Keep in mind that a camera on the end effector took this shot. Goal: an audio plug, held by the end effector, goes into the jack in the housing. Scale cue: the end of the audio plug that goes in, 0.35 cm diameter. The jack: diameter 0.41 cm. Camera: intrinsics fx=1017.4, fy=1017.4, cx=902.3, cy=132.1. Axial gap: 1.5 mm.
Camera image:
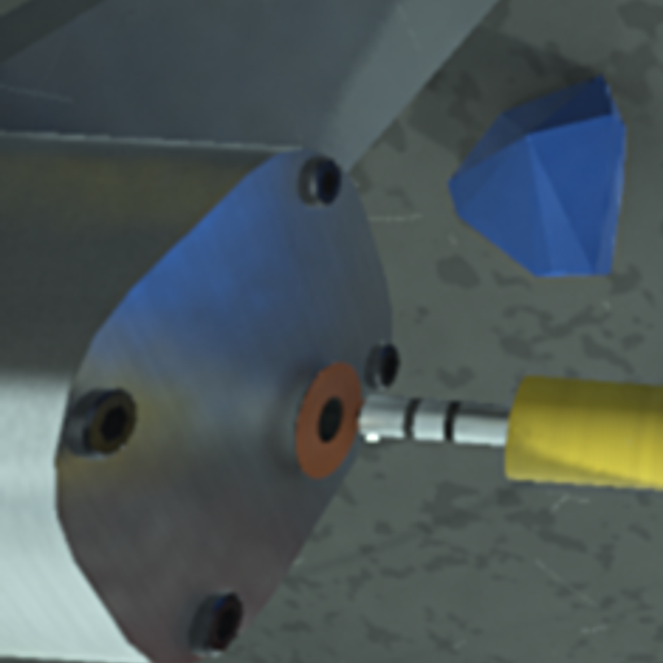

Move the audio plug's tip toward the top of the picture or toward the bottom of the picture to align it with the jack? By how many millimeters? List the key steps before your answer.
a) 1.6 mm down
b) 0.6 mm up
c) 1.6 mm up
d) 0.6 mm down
Tip at (362, 413), jack at (330, 419)
Gap along the axis ≈ 1.5 mm
Pushed straight in, it lands at (346, 412)
Its miss has a component of 7.5 px toward the top of the picture
Scale that way ≈ 11.74 px/mm
Offset = 7.5 / 11.74 = 0.6 mm
So: d

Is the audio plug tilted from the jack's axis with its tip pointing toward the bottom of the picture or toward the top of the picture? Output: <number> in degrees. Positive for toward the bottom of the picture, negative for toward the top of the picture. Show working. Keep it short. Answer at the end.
Tip at (362, 413)
20 mm back along its center line: (585, 430)
If it were straight, that would be at (579, 426)
The difference has a component of 3.9 px toward the bottom of the picture
At about 11.39 px/mm, that's 3.9 / 11.39 = 0.3 mm
Its back end leans asin(0.3 / 20) = 1° that way, so its tip points toward the top of the picture
So: -1

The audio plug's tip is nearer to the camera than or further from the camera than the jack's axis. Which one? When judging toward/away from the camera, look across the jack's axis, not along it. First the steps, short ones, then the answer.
Tip at (362, 413), jack at (330, 419)
Gap along the axis ≈ 1.5 mm
Pushed straight in, it lands at (346, 412)
Its miss has a component of 14.1 px further from the camera
Scale that way ≈ 5.88 px/mm
Offset = 14.1 / 5.88 = 2.4 mm
So: Further

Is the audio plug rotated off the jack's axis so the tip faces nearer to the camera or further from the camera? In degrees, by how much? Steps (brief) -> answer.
If it were straight, the audio plug would be seen about 63° from end-on
It's seen about 70° from end-on
Its back end leans 70 - 63 = 7° further from the camera, so its tip points nearer to the camera
So: Nearer, 7 deg

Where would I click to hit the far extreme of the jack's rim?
(342, 420)

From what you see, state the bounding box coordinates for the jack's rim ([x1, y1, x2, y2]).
[316, 395, 343, 443]

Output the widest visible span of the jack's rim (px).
49 px

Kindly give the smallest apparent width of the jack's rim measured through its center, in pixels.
24 px

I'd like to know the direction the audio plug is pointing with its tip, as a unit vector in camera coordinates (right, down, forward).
[-0.99, -0.11, -0.10]

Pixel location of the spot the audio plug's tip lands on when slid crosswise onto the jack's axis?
(347, 420)

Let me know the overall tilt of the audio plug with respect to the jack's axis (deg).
8 deg
